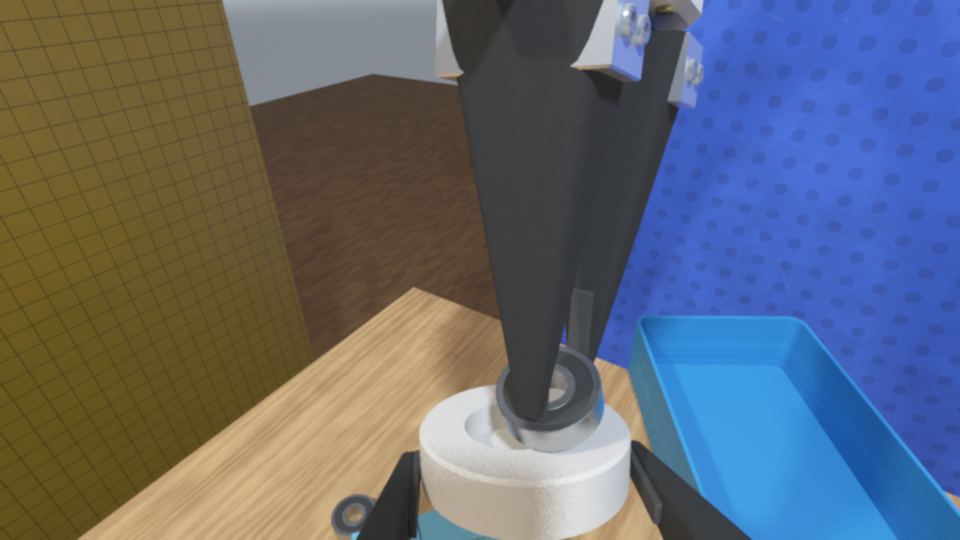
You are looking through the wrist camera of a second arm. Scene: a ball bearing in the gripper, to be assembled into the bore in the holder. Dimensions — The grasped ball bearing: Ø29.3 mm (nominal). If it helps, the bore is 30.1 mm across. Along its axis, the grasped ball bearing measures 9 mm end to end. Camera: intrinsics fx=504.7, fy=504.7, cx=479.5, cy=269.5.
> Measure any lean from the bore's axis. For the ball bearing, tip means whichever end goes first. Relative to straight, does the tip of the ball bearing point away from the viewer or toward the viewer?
away
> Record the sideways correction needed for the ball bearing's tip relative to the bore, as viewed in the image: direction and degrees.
Left, 10°
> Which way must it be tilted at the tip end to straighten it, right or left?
left
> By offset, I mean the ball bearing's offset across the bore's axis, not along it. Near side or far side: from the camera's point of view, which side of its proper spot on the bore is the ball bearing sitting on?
Near side
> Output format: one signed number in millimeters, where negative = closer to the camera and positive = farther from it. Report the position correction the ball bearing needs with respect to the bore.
5
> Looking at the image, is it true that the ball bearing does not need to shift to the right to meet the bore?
Yes
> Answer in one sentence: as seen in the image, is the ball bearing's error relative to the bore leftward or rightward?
Its error is rightward.
